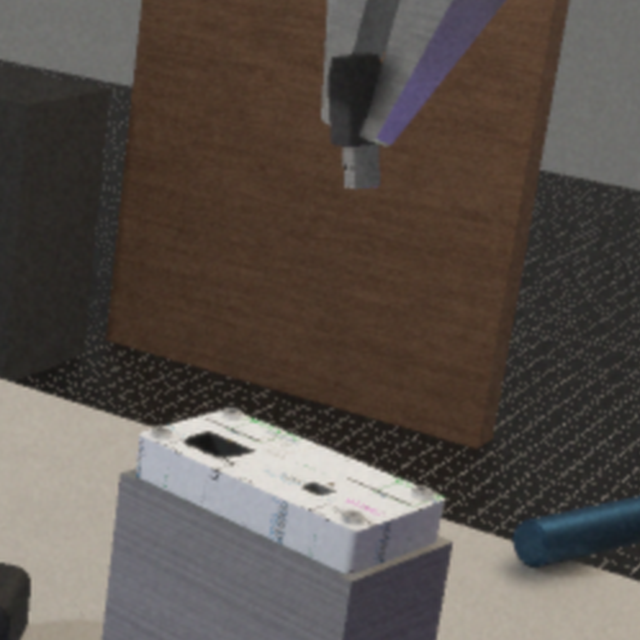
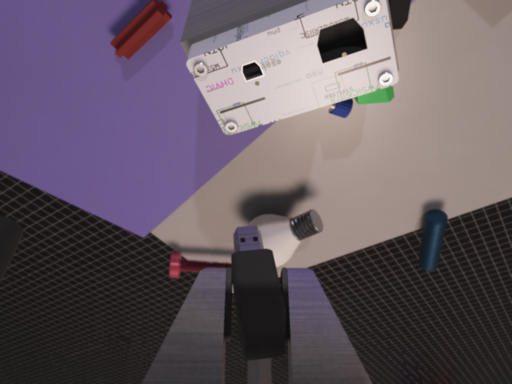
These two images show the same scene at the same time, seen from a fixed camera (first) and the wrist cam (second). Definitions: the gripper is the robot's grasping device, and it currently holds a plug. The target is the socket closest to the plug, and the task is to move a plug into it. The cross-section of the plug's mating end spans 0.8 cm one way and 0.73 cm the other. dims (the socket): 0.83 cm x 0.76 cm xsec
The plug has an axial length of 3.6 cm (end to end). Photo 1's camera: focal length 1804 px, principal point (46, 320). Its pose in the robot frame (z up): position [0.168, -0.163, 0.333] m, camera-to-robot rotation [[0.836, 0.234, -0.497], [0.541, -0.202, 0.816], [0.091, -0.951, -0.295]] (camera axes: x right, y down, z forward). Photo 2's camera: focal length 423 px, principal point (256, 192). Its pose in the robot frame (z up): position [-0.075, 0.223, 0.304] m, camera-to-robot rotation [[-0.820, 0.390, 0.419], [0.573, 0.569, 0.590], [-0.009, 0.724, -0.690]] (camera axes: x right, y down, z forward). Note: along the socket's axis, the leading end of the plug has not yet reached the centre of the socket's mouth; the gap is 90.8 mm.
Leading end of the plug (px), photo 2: (246, 234)
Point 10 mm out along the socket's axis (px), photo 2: (251, 83)
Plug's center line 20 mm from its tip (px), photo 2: (255, 289)
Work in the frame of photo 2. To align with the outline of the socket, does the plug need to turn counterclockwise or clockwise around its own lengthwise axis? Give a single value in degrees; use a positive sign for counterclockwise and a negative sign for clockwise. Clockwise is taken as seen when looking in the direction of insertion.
+22
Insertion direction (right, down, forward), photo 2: [0.01, -0.72, 0.69]
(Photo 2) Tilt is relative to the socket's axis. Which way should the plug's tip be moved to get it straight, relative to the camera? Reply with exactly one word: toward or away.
toward
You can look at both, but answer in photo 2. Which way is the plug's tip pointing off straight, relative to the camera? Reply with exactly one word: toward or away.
away
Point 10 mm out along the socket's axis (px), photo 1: (321, 457)
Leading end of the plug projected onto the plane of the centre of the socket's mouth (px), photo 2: (251, 70)
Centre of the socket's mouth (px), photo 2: (251, 70)
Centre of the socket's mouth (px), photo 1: (317, 489)
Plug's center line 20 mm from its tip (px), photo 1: (357, 114)
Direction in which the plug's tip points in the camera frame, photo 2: [-0.13, -0.62, 0.78]
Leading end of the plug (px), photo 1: (361, 186)
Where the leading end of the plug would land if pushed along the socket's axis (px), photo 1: (317, 489)
